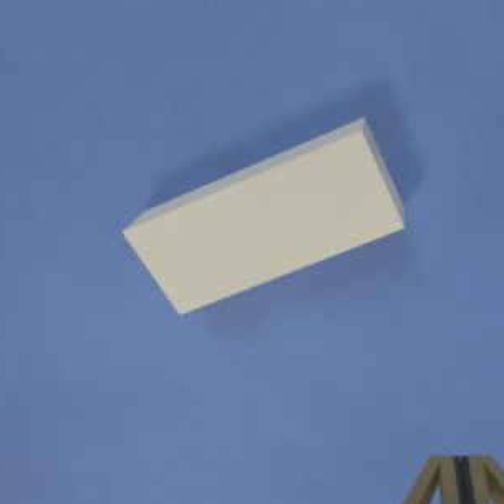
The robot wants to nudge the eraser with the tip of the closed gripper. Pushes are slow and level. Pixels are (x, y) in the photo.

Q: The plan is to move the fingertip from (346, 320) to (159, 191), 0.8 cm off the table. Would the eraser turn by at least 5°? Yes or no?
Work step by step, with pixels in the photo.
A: In the photo, it goes mostly left.
The center of mass is at (269, 219).
The push's line passes below the center of mass.
Pushing left, below the center of mass, turns it clockwise.
Answer: Yes
